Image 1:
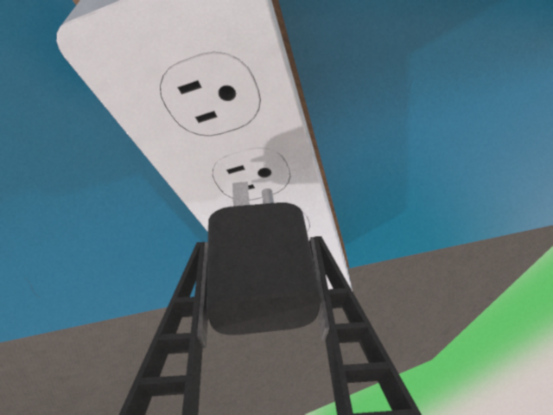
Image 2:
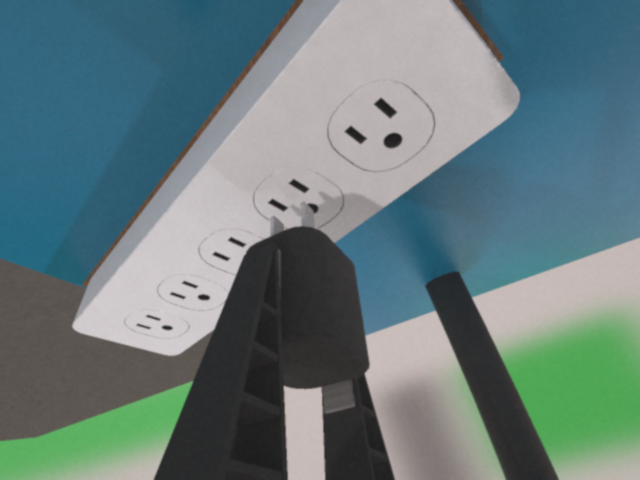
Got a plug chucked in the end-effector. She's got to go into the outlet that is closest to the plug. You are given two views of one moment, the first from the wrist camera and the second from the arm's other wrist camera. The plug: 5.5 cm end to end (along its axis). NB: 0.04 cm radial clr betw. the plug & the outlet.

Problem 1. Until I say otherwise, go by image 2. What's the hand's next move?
Roll the plug 17° counterclockwise, as seen from its tail end. Then push it straight in.

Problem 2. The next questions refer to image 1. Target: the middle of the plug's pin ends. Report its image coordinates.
[253, 192]

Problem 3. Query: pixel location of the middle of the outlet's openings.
[251, 176]

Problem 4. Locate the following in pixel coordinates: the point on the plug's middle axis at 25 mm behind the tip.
[257, 241]

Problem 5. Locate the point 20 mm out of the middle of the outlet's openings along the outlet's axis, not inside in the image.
[253, 211]

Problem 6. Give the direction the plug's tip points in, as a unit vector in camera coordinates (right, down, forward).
[-0.11, -0.76, 0.64]

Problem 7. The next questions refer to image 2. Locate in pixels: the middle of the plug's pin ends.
[299, 220]

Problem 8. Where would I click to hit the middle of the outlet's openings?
[299, 202]

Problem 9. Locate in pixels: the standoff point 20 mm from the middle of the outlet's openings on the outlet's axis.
[299, 242]

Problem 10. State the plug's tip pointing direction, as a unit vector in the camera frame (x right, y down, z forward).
[-0.06, -0.78, 0.62]

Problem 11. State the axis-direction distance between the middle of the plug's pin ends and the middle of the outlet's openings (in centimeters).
0.96

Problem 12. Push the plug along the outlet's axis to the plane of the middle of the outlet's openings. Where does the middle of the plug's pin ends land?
[299, 202]

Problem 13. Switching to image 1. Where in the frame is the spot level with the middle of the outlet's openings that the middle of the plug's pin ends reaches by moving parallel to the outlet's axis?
[252, 176]
